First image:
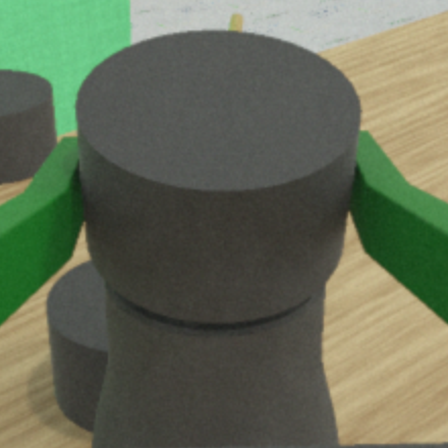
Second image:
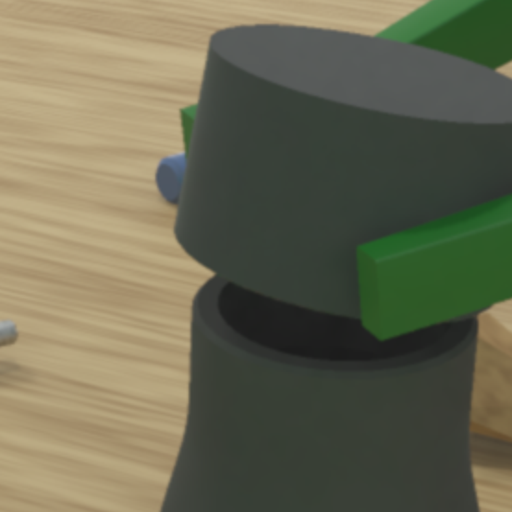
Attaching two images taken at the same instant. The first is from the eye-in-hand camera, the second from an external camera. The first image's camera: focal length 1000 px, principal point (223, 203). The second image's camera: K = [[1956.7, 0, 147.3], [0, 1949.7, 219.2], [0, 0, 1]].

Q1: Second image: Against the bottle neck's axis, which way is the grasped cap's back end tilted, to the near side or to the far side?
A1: Far side
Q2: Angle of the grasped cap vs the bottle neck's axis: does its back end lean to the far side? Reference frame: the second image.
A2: Yes
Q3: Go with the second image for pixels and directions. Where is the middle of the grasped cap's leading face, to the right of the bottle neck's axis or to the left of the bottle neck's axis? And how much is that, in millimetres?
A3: Left, 0.3 mm
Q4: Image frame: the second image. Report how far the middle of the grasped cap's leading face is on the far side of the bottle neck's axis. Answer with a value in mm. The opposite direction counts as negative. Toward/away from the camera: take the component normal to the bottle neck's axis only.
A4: -0.2
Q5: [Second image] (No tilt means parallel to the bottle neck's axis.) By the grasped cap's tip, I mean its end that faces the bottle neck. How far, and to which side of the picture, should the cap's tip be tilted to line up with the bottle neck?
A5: 8° to the right
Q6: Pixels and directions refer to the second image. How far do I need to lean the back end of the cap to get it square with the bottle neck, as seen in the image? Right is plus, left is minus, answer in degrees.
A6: -8°
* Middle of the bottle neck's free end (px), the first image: (215, 266)
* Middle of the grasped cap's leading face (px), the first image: (215, 230)
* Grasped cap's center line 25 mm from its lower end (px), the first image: (218, 110)
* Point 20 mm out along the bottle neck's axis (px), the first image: (215, 165)
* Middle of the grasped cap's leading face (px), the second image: (335, 259)
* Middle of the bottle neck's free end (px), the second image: (334, 306)
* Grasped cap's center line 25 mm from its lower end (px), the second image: (373, 83)
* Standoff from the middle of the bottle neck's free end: 7.2 mm
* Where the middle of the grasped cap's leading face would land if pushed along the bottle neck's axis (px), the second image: (332, 307)
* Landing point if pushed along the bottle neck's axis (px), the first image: (215, 265)
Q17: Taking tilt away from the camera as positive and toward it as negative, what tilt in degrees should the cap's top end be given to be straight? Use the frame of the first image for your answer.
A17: +10°
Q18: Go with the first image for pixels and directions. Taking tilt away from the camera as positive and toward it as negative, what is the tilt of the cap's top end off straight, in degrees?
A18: -10°
